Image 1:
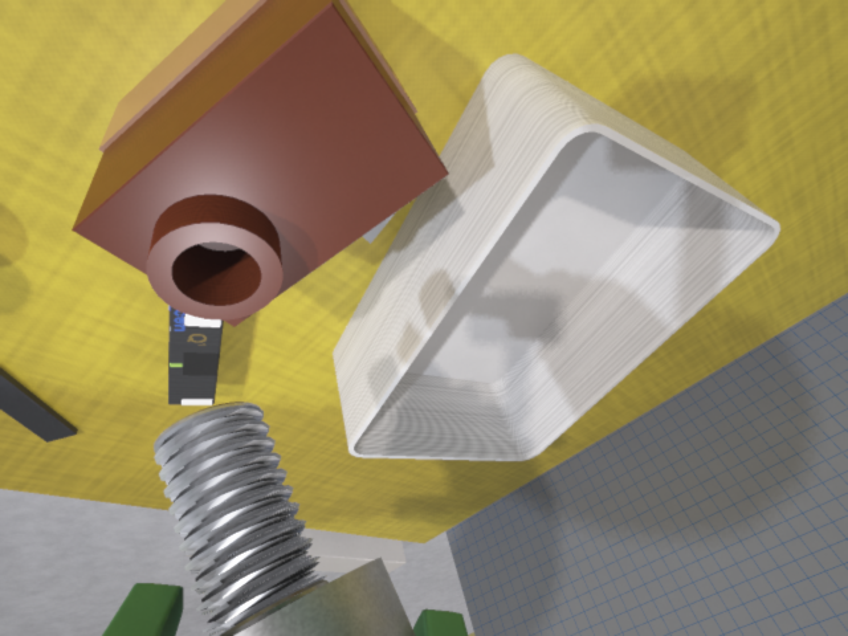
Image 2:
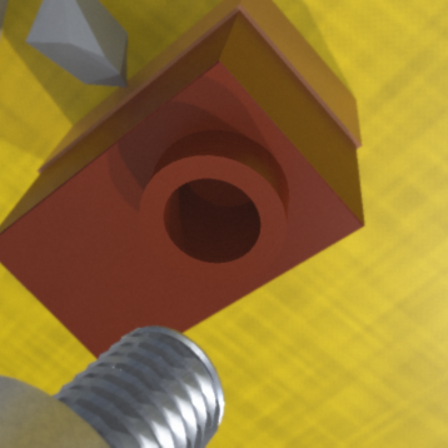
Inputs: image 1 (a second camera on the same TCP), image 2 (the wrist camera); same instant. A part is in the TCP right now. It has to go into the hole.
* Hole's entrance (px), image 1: (217, 275)
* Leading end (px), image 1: (209, 427)
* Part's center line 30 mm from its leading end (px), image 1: (263, 588)
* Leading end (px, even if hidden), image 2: (168, 383)
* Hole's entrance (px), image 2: (211, 221)
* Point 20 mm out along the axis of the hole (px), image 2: (196, 278)
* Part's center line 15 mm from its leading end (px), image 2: (117, 437)
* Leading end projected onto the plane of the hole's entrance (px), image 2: (210, 225)
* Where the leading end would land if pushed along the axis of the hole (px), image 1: (217, 272)

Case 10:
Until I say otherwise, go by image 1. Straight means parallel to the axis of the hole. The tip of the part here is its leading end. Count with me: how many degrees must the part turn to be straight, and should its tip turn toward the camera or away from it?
10 degrees, away from the camera.

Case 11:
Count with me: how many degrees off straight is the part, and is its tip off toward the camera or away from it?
10 degrees, toward the camera.

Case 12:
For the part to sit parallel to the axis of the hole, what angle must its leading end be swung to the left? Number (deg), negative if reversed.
-18

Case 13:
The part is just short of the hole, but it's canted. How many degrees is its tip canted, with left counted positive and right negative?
+18°
